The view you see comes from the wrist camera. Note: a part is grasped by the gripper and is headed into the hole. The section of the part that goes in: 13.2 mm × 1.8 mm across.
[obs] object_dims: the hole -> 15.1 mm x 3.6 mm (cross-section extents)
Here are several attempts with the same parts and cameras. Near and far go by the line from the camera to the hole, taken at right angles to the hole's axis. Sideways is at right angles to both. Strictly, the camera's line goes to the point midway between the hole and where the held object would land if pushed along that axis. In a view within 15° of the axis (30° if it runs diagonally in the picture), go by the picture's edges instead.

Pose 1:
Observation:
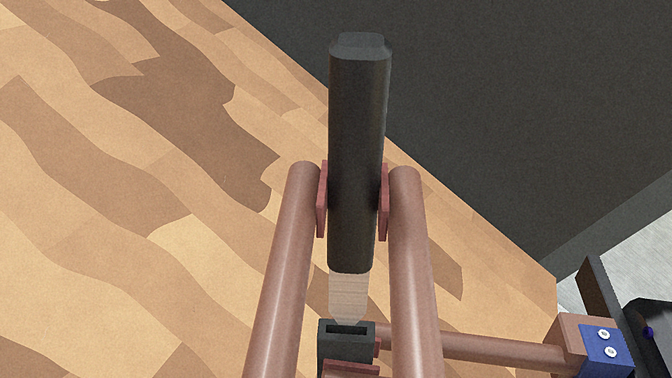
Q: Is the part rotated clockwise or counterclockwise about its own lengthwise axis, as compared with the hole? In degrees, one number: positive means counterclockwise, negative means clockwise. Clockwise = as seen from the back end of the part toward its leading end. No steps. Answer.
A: 0

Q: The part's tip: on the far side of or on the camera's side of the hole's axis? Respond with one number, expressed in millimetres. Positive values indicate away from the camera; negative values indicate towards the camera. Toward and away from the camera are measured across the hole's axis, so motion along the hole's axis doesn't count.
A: 0

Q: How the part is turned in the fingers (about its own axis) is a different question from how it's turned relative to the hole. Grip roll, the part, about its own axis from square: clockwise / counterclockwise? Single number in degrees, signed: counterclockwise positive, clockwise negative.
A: 0

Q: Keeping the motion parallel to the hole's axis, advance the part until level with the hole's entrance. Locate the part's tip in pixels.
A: [346, 329]

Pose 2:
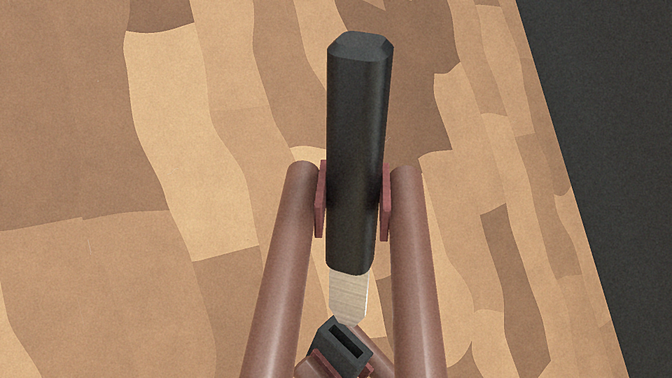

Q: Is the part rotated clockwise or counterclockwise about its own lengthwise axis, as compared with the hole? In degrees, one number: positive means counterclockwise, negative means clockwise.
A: 22

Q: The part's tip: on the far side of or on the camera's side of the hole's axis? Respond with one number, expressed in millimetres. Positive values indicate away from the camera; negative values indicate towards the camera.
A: 1

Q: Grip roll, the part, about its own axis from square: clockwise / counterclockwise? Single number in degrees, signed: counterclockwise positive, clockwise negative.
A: -16

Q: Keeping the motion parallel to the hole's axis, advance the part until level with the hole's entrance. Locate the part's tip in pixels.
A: [340, 335]

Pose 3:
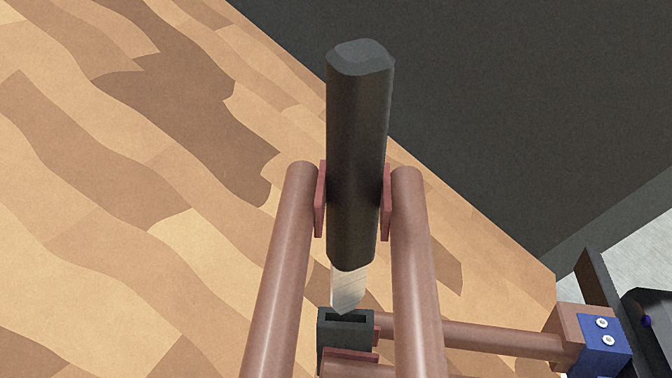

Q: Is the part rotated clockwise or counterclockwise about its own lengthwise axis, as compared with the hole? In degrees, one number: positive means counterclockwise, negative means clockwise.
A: 31

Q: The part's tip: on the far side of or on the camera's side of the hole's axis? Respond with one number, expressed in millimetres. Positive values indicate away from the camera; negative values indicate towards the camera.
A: 2

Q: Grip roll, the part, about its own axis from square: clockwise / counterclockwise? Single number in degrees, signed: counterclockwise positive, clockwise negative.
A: 31

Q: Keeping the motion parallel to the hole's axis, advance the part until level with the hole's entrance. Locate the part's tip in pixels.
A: [347, 312]

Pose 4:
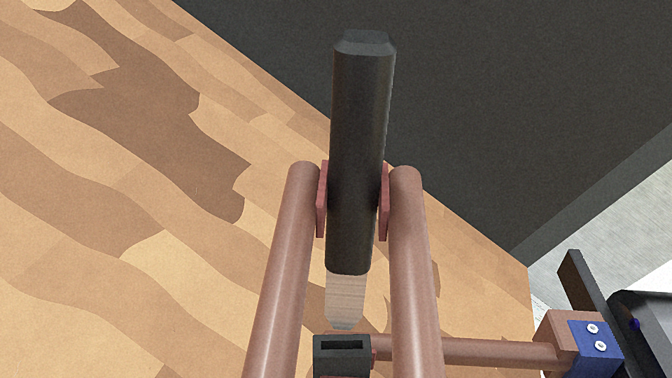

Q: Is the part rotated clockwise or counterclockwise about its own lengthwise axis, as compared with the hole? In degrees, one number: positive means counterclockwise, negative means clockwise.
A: -5

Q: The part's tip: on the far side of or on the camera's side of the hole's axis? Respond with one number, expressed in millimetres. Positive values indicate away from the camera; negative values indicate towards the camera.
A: 3

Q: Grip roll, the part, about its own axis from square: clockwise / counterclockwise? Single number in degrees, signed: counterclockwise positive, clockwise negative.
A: 0

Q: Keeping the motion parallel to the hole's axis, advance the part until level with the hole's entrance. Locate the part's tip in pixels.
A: [341, 336]

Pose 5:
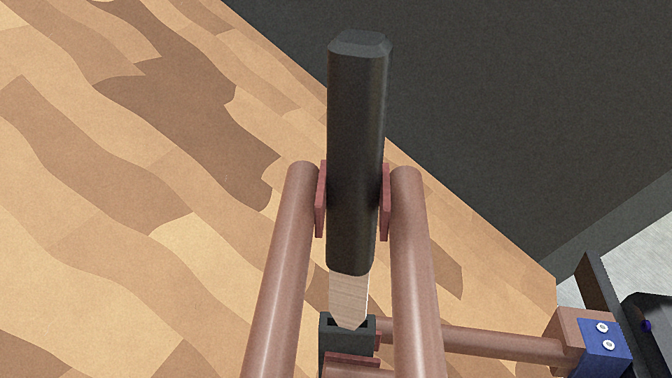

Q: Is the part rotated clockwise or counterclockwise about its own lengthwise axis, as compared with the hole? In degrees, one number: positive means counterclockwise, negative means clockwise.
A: -15

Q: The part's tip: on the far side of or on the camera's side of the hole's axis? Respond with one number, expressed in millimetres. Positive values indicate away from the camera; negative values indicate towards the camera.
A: -5

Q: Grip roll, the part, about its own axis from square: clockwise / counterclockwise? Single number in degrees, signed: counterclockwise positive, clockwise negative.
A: -15

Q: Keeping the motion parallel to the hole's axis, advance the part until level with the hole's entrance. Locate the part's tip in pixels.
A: [346, 332]

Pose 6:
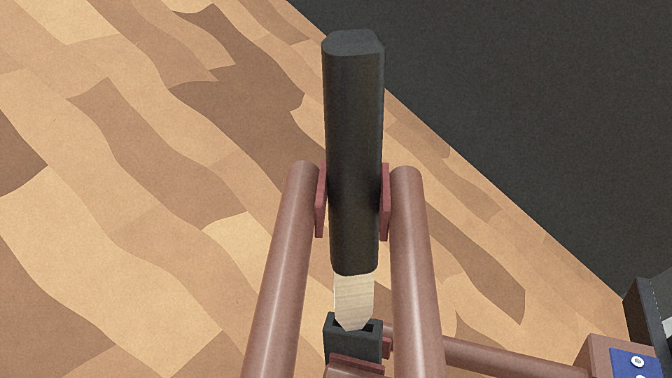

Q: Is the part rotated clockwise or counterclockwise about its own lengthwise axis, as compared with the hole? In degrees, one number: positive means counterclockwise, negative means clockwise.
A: 23

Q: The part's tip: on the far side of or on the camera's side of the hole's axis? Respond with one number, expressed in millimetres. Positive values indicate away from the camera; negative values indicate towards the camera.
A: -4

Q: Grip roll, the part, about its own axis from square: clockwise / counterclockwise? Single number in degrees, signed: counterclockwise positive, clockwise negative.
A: 13

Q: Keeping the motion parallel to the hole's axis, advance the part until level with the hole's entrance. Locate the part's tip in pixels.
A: [354, 333]

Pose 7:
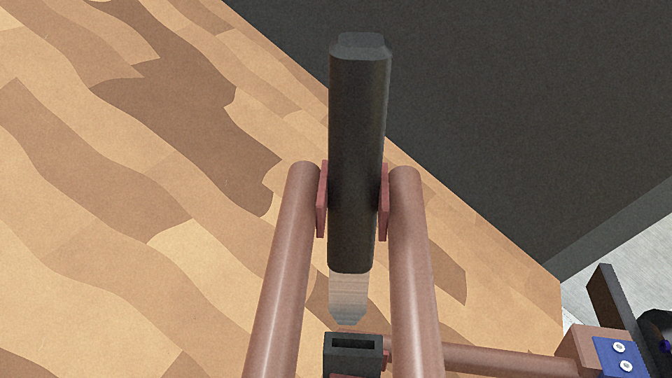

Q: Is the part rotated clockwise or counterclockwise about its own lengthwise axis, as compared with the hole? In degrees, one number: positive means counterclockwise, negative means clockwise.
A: 1

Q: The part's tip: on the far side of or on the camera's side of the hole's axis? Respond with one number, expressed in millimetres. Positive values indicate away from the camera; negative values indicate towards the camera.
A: 7

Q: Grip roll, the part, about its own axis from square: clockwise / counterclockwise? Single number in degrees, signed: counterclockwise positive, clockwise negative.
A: 1

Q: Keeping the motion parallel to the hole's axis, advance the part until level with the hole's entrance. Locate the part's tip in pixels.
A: [346, 327]
